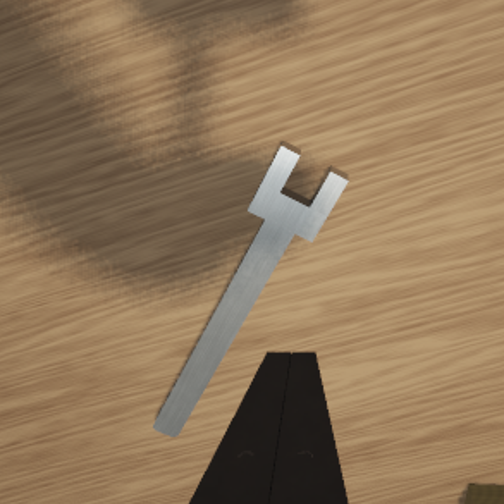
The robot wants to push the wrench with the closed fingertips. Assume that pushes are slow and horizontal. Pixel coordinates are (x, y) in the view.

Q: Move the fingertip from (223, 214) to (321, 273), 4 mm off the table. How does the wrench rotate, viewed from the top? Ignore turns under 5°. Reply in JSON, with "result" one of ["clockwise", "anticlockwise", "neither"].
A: {"result": "clockwise"}

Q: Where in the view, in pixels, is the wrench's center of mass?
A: (238, 298)
